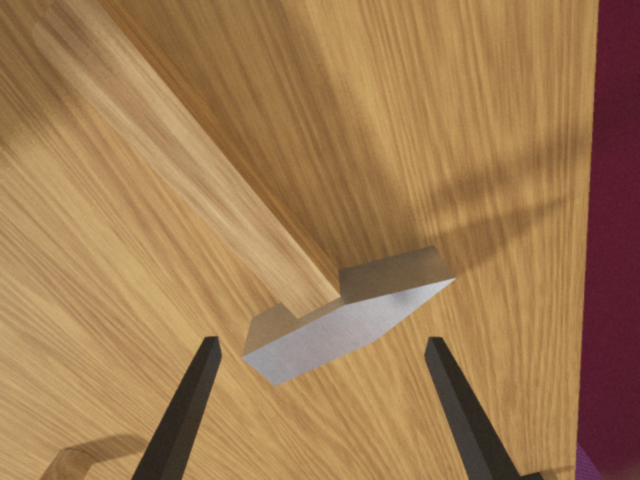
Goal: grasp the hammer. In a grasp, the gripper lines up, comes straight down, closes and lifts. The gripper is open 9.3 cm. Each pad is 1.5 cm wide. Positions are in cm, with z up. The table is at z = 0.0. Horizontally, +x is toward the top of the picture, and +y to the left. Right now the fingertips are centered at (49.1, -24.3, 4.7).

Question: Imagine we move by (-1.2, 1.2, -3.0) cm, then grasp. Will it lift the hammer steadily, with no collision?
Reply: No
